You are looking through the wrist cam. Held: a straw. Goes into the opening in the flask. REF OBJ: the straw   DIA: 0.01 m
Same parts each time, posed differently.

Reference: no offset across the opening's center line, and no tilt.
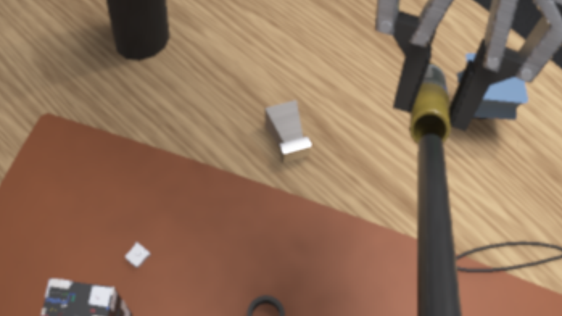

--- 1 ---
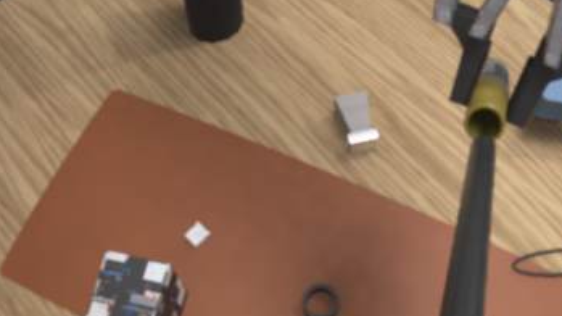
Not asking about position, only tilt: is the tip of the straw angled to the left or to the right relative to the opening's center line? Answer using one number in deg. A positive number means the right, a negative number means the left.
0.0

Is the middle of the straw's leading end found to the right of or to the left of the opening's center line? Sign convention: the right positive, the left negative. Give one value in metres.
0.0007

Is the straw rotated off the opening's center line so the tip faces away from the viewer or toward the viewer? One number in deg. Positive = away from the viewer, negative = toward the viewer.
0.0

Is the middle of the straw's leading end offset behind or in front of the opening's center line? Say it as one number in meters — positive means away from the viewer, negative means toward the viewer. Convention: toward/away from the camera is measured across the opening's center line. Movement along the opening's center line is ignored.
0.0041

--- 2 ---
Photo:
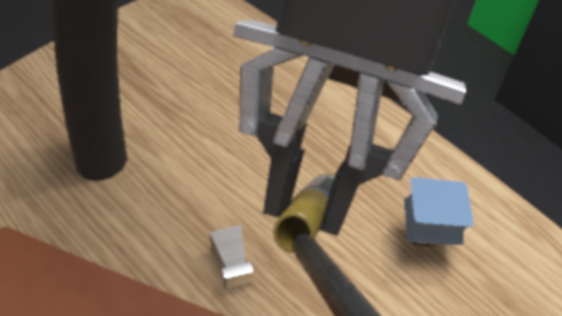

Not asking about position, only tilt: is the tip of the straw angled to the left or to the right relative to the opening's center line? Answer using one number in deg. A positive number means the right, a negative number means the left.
-19.1

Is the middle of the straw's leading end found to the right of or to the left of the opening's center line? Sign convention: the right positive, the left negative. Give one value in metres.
0.0048

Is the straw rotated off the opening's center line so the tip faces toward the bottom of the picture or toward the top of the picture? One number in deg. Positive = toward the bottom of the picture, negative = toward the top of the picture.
2.1

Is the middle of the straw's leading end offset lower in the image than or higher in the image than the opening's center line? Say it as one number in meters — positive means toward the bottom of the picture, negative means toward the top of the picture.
0.0046

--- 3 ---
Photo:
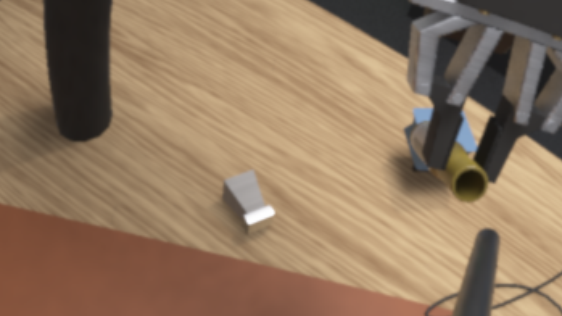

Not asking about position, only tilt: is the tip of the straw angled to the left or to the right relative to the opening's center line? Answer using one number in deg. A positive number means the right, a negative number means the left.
19.4

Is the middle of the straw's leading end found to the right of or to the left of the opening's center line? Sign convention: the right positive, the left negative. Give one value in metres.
-0.0007

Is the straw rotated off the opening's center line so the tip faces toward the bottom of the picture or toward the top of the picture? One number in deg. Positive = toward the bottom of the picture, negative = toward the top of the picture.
9.9

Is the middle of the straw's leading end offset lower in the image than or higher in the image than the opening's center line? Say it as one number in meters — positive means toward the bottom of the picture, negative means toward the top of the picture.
0.0135
